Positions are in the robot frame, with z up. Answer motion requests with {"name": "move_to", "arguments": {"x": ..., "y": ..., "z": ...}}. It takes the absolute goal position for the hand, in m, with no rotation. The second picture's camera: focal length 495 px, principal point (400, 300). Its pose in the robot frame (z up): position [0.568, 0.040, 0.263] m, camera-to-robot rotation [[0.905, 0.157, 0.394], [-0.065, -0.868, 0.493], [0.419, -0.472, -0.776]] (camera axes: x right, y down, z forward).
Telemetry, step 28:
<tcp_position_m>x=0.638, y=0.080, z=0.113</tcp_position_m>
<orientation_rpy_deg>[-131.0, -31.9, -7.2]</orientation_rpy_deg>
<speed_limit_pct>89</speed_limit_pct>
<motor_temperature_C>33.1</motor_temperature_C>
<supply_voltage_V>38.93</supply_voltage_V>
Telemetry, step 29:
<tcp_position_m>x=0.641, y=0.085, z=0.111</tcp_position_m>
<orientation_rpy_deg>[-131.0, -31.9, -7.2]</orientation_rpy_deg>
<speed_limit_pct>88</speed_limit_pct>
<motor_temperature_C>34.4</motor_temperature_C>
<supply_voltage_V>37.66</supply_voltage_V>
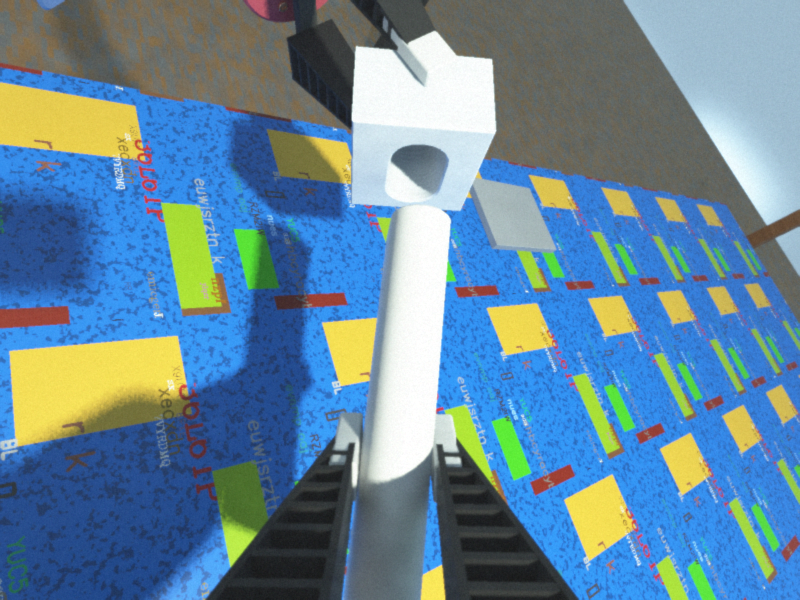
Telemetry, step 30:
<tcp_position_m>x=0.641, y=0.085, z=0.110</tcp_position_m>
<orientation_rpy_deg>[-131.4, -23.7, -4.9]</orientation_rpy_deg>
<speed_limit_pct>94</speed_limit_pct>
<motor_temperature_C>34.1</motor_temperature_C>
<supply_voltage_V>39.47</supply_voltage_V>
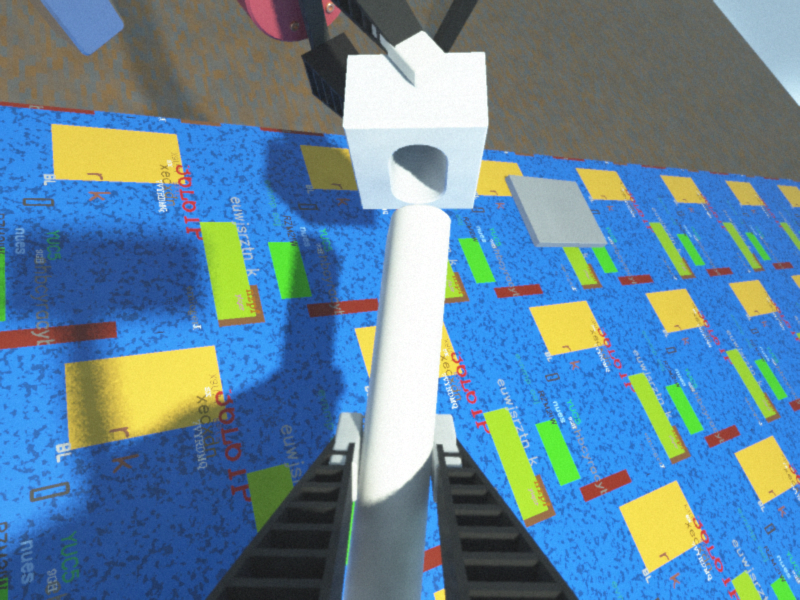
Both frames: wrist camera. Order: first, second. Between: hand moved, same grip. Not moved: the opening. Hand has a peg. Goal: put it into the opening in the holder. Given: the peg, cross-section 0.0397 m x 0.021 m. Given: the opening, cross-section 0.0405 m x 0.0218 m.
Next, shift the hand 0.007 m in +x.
{"name": "move_to", "arguments": {"x": 0.648, "y": 0.085, "z": 0.110}}
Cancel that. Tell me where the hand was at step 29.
x=0.641, y=0.085, z=0.111
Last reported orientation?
[-131.4, -23.7, -4.9]
